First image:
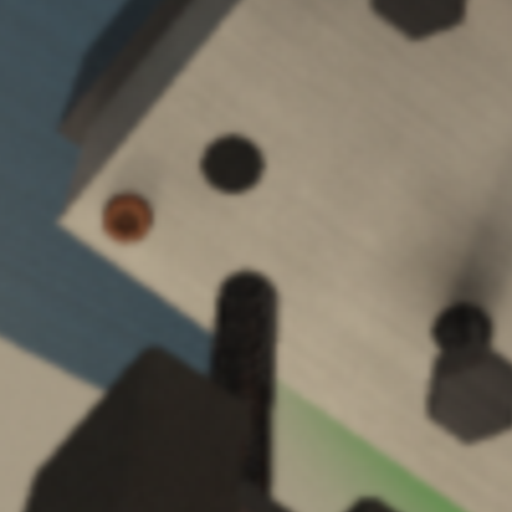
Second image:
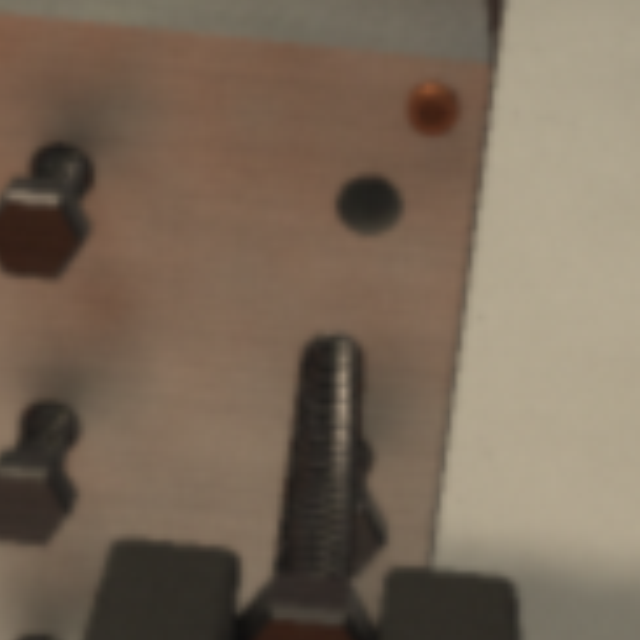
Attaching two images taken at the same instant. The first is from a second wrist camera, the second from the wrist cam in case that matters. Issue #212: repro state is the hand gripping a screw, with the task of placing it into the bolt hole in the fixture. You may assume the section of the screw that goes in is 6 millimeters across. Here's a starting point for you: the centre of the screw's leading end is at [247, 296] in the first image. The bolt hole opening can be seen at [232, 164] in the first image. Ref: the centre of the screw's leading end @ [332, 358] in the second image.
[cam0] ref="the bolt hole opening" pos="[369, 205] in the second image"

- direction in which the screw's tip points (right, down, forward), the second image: [0.03, -0.31, 0.95]
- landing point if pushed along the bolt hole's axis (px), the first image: [256, 168]
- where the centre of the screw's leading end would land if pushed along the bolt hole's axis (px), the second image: [346, 214]

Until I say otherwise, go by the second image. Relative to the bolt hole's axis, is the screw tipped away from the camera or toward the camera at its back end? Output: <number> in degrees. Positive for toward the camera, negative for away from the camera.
0

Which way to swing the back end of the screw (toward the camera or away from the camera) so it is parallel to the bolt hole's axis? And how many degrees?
0 degrees
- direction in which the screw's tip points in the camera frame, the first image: [0.00, -0.23, 0.97]

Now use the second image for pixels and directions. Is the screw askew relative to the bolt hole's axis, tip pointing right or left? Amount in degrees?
0 degrees

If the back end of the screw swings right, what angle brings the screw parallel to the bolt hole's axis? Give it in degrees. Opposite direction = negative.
0
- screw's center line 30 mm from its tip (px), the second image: [312, 573]
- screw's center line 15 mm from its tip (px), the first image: [241, 382]
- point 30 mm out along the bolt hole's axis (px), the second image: [359, 355]

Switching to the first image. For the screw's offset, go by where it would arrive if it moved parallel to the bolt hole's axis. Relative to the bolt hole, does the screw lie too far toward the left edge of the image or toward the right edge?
It lies too far toward the right edge.
